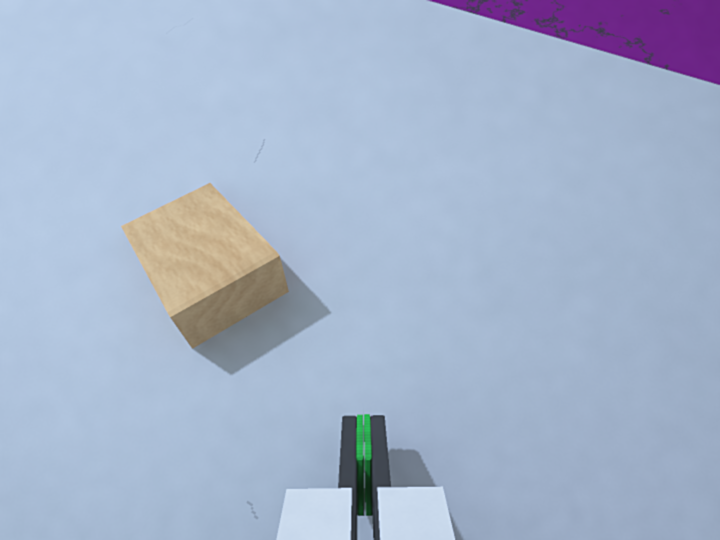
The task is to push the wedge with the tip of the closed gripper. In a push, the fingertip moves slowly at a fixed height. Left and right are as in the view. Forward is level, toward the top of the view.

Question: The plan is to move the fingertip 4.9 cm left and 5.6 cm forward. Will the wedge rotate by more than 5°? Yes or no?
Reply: No

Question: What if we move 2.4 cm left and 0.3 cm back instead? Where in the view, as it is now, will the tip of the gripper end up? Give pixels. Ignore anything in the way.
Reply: (278, 450)

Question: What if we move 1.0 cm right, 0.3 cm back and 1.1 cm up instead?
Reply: (403, 442)
